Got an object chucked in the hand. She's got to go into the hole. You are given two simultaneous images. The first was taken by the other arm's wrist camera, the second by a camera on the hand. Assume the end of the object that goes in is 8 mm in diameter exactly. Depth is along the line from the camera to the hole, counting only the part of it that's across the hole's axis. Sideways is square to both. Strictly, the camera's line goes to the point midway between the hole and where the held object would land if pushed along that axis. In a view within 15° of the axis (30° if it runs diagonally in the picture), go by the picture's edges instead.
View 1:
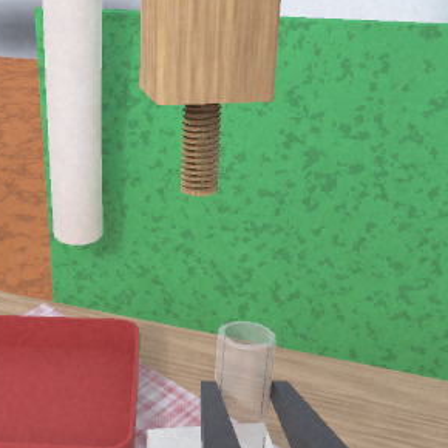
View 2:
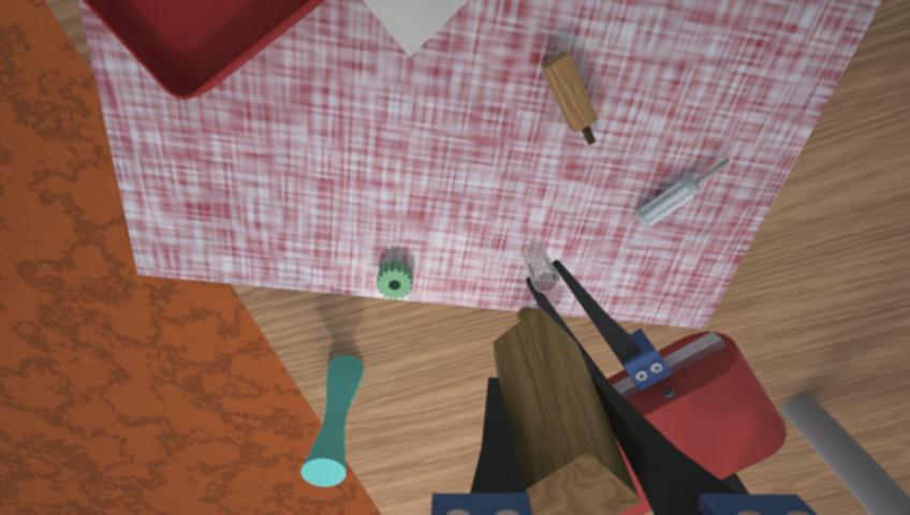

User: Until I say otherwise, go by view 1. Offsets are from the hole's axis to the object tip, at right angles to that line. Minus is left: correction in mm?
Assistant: 12.1 mm
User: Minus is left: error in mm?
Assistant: -12.1 mm
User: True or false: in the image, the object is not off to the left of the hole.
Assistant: False
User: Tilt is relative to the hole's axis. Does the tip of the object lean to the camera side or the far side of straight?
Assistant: It leans to the far side, by 1.8°.
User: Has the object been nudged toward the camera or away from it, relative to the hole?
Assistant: Away from it
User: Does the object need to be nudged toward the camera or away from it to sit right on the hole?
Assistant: Toward it
